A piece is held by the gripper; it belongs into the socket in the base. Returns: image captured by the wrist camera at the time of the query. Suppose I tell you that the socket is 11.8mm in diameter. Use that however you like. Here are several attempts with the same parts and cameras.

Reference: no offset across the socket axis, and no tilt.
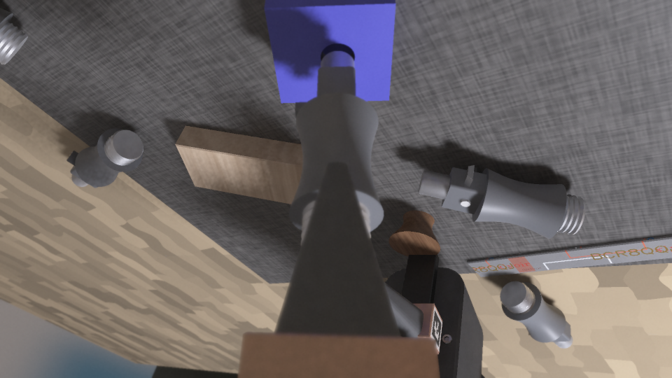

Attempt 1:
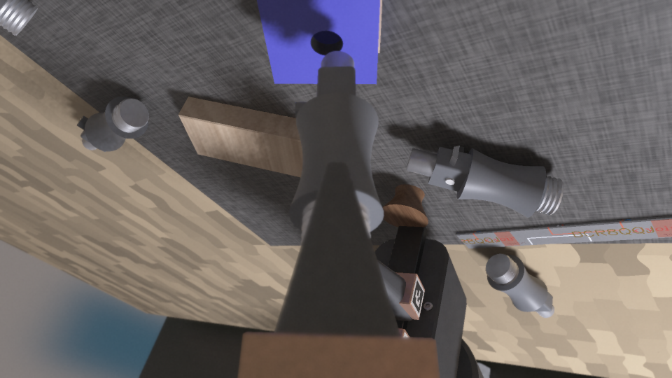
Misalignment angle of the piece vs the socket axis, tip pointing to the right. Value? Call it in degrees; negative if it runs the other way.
-2

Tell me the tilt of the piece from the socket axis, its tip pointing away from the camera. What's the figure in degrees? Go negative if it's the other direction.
5
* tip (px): (337, 63)
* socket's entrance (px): (326, 43)
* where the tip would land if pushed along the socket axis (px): (339, 35)
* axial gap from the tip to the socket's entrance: 13.9 mm

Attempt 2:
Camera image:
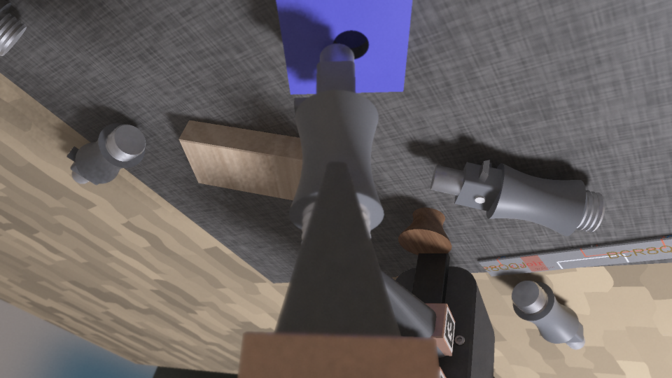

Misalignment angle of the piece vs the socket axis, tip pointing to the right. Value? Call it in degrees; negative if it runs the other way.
0

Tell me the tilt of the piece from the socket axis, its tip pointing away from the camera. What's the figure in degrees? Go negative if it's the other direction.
-3
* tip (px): (336, 56)
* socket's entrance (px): (350, 45)
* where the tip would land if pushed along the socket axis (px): (336, 55)
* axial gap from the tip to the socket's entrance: 0.4 mm

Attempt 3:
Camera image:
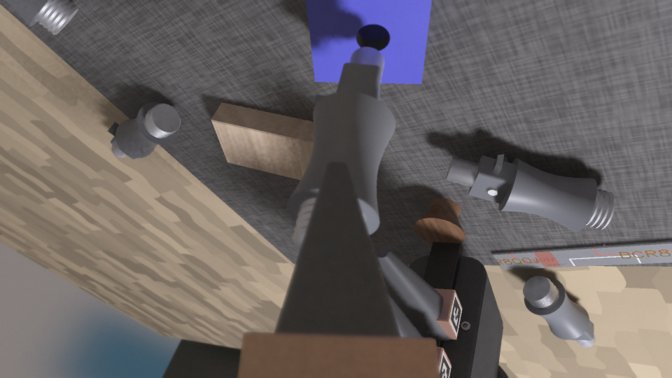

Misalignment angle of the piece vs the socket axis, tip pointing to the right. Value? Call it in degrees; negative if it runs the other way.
6

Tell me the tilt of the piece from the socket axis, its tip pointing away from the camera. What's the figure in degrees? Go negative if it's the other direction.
-1
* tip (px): (367, 59)
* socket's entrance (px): (373, 38)
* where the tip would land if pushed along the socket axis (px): (369, 35)
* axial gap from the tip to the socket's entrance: 12.4 mm

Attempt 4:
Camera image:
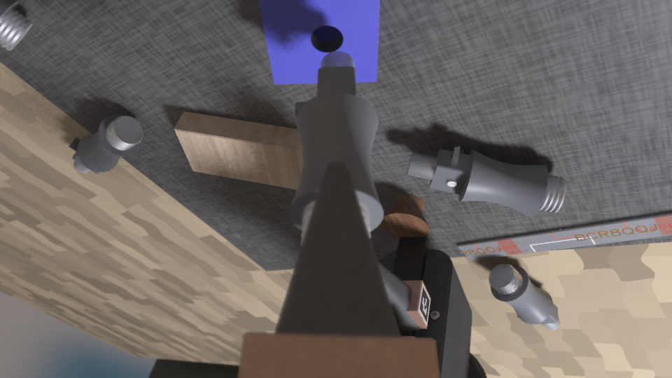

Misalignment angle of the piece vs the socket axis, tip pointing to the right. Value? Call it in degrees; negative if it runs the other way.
0

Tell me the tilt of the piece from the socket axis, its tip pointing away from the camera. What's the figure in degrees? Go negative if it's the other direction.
0
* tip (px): (337, 63)
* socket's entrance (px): (327, 39)
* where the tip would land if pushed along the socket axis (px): (338, 33)
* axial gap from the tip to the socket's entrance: 16.1 mm
